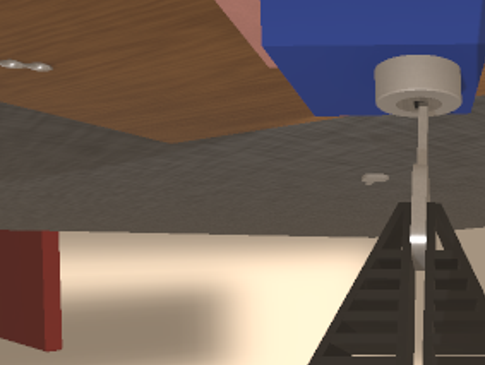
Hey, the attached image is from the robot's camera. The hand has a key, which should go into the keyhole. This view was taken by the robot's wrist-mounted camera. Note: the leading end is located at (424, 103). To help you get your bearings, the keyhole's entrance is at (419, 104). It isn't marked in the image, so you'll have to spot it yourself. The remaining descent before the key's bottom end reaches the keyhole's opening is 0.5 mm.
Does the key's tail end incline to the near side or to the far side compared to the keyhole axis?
near side
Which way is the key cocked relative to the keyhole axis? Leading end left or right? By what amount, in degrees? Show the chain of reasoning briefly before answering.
Leading end at (424, 103)
30 mm back along its center line: (421, 207)
If it were straight, that would be at (428, 214)
The difference has a component of 6.5 px left
At about 3.85 px/mm, that's 6.5 / 3.85 = 1.7 mm
Its tail end leans asin(1.7 / 30) = 3° that way, so its leading end points right
Final answer: right, 3°
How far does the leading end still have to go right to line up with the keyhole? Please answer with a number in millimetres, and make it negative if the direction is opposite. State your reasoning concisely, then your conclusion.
Leading end at (424, 103), keyhole at (419, 104)
Gap along the axis ≈ 0.5 mm
Pushed straight in, it lands at (423, 102)
Its miss has a component of 5.0 px right
Scale that way ≈ 3.69 px/mm
Offset = 5.0 / 3.69 = 1.4 mm
Final answer: -1.4
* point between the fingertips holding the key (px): (421, 214)
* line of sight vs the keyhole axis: 72°
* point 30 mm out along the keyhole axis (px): (423, 214)
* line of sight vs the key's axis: 56°
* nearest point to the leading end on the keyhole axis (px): (419, 106)
